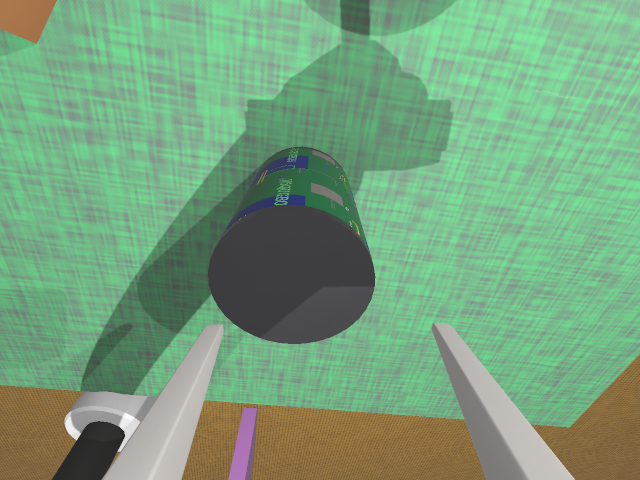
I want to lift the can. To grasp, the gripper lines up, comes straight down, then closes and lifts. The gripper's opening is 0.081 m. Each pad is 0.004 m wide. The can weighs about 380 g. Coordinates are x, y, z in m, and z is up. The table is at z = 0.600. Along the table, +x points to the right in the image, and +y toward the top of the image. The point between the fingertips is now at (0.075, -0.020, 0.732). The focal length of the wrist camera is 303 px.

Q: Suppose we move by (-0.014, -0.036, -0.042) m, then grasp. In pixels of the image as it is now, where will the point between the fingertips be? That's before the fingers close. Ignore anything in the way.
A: (300, 318)

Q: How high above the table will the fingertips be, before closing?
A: 0.090 m

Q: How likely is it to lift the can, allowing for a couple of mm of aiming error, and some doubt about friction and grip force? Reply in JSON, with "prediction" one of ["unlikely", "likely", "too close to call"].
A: {"prediction": "unlikely"}

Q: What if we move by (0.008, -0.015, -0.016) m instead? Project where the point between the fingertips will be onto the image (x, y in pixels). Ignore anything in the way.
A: (343, 324)
